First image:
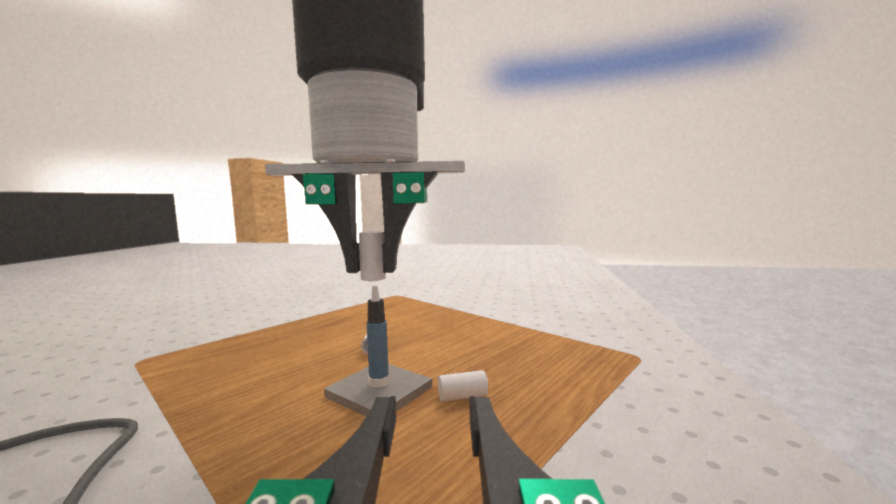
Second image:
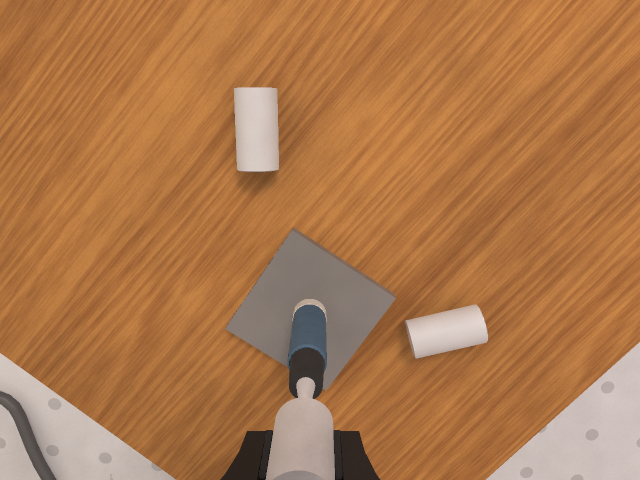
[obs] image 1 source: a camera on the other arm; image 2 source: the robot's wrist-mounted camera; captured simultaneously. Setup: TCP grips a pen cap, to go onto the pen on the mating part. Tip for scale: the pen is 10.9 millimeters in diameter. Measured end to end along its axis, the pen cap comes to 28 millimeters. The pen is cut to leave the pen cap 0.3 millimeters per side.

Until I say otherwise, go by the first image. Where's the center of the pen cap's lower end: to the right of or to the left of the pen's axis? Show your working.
Leading end at (373, 278), pen at (374, 286)
Gap along the axis ≈ 5.1 mm
Pushed straight on, it lands at (373, 287)
Its miss has a component of 1.1 px to the left
Scale that way ≈ 1.66 px/mm
Offset = 1.1 / 1.66 = 0.7 mm
Answer: left
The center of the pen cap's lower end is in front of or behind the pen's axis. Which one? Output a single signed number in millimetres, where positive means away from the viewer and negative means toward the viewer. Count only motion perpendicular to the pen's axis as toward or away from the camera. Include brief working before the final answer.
The first image: leading end at (373, 278), pen at (374, 286)
The second image: leading end at (304, 422), pen at (304, 402)
Let g be the gap along the axis, d the offset away from the first image's camera, and s the offset to the right in the first image
s ≈ -0.6 mm
In the first image it looks 4.4 mm out along the axis: 0.97 g + 0.22 d = 4.4
In the second image it looks 5.0 mm out along the axis: 0.52 g - 0.82 d - 0.23 s = 5.0
Solving: g = 5.1 mm, d = -2.7 mm
Answer: -2.7
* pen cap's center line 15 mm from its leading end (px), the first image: (372, 254)
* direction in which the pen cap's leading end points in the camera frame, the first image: [0.02, 0.99, 0.14]
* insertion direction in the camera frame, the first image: [0.02, 0.99, 0.15]
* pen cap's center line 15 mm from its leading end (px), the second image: (301, 460)
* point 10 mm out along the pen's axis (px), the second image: (303, 424)
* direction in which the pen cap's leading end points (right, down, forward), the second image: [0.01, -0.22, 0.97]
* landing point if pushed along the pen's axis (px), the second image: (304, 411)
